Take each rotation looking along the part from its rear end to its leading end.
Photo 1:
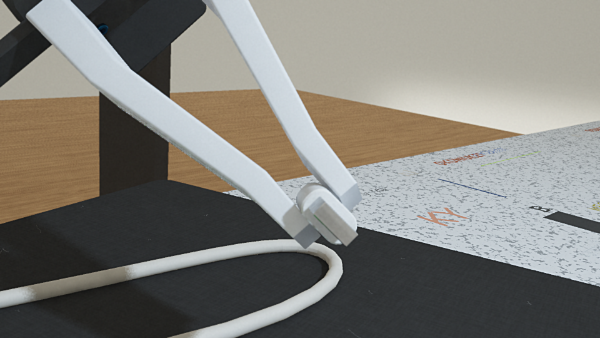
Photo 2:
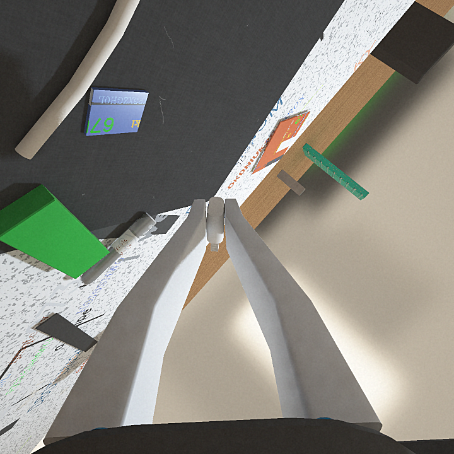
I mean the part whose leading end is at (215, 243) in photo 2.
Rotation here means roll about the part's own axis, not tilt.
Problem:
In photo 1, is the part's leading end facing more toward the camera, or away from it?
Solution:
Toward
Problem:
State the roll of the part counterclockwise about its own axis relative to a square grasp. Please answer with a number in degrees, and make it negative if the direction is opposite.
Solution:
-5
